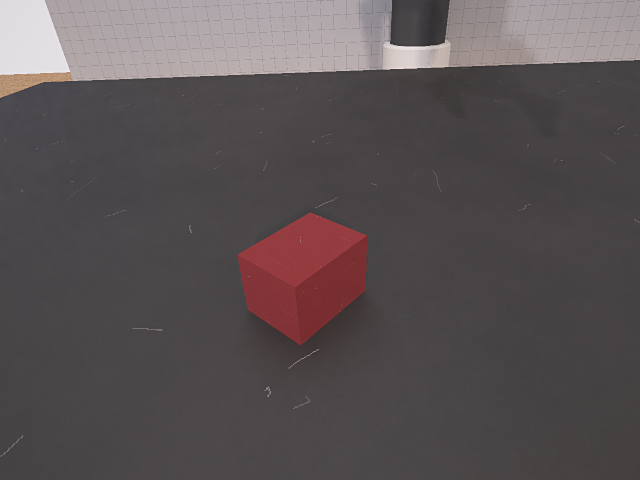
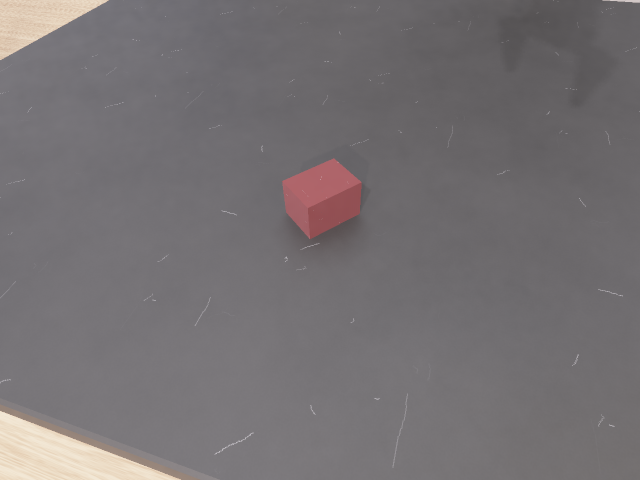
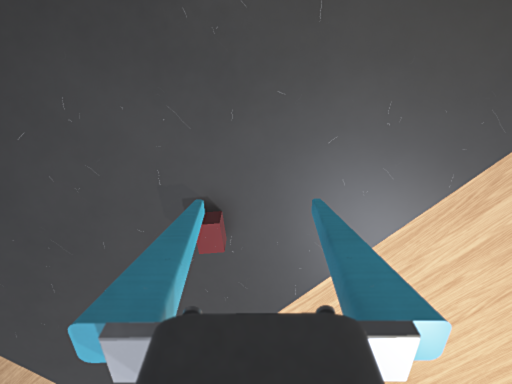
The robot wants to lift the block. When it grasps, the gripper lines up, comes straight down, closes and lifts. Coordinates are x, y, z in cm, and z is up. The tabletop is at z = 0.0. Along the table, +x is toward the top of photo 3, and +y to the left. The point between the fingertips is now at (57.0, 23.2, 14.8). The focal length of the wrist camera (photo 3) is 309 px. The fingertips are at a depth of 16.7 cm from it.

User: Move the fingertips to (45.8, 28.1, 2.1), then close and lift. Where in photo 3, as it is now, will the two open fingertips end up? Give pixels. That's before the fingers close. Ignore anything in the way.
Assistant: (184, 240) and (238, 239)

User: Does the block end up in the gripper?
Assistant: Yes

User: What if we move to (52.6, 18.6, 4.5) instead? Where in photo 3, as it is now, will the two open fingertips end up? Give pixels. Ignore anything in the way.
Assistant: (276, 193) and (341, 193)

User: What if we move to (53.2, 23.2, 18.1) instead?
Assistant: (199, 305) and (316, 304)

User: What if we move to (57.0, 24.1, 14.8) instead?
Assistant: (187, 206) and (295, 205)

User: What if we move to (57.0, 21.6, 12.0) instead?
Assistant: (237, 184) and (331, 183)

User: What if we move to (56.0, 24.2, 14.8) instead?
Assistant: (186, 221) and (291, 220)

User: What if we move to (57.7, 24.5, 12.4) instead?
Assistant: (187, 176) and (284, 175)

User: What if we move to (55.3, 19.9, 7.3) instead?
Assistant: (263, 178) and (337, 178)

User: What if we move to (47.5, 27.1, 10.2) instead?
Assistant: (173, 280) and (245, 280)
